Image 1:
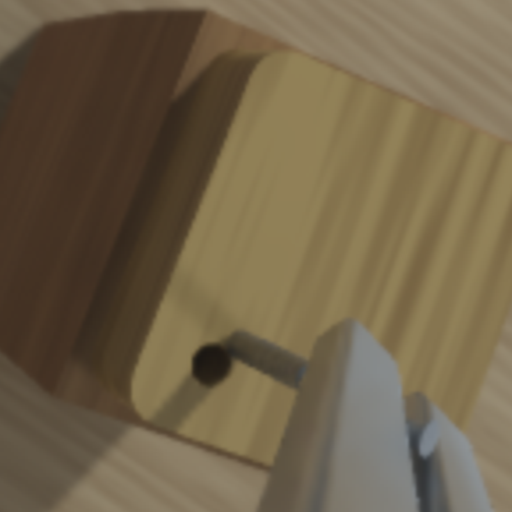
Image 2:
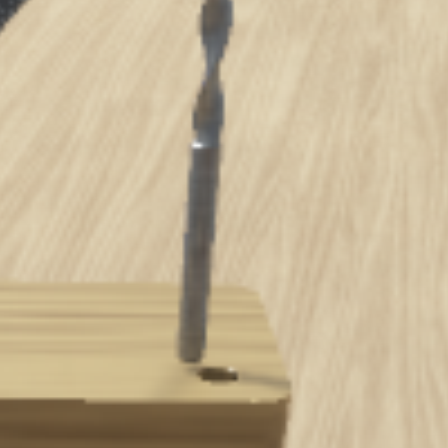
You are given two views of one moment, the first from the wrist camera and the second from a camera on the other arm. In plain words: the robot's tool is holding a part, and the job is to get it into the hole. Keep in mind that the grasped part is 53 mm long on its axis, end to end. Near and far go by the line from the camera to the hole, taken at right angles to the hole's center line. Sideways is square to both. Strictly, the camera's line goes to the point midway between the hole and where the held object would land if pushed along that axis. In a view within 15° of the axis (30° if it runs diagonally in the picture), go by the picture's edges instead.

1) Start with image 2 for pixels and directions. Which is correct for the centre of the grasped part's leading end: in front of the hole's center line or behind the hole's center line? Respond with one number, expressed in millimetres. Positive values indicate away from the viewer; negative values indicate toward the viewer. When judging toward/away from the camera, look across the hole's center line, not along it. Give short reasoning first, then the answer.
Image 2: leading end at (190, 358), hole at (217, 374)
Image 1: leading end at (239, 344), hole at (211, 364)
Let g be the gap along the axis, d the offset away from image 2's camera, and s the offset to the right in image 2
s ≈ -3.7 mm
In image 2 it looks 1.6 mm out along the axis: 0.94 g + 0.34 d = 1.6
In image 1 it looks 1.7 mm out along the axis: 0.37 g + 0.93 d + 0.04 s = 1.7
Solving: g = 1.1 mm, d = 1.5 mm
So: +1.5

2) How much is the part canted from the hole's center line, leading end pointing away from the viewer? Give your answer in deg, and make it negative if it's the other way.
+1
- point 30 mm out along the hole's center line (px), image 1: (303, 418)
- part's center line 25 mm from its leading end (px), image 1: (315, 382)
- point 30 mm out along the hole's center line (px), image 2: (245, 95)
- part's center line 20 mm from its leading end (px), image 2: (203, 180)
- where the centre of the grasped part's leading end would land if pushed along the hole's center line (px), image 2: (189, 368)
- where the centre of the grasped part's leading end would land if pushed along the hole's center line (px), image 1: (236, 342)

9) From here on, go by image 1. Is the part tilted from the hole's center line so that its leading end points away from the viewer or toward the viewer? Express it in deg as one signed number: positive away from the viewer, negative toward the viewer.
+1

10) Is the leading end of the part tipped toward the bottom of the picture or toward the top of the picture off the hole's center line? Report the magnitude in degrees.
0 degrees
